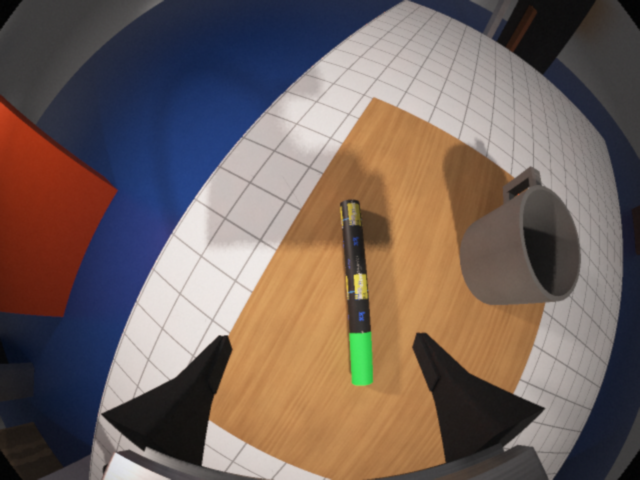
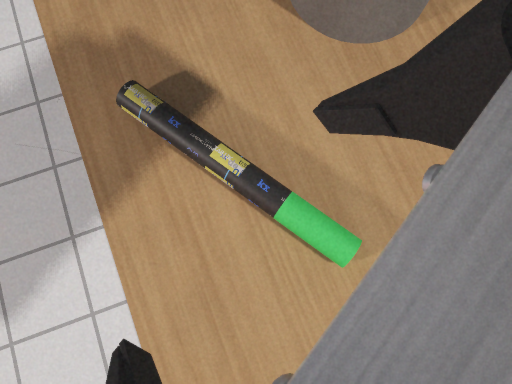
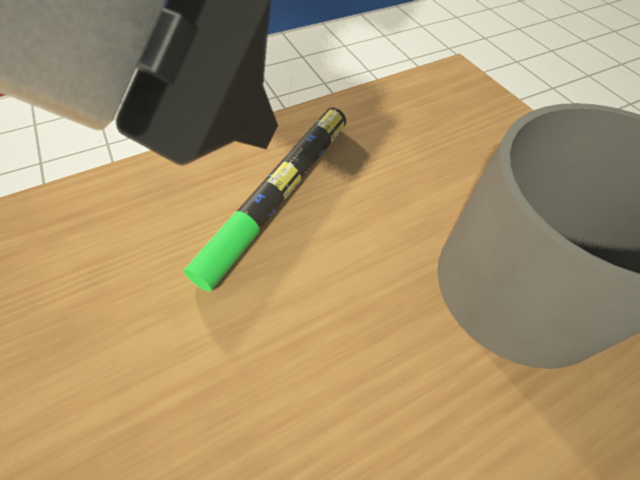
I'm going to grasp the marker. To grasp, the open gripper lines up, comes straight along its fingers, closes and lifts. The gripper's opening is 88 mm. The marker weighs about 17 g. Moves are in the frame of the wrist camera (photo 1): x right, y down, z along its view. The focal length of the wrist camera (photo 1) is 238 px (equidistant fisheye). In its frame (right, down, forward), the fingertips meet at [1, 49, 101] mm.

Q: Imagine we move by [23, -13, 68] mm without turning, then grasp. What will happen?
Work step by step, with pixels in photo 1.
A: Open fingertips: [292, 289] and [409, 285]
Their height above the table: 10 mm
Way in: clear.
The fingers overlap it by 10 mm from their tips.
Width at the pads: 15 mm
Once gripped, the pads press on it head-on.
Weight: about 17 g
Center of mass: [357, 292]
The pads can hold that.
Answer: It's held firmly, and lifts cleanly.
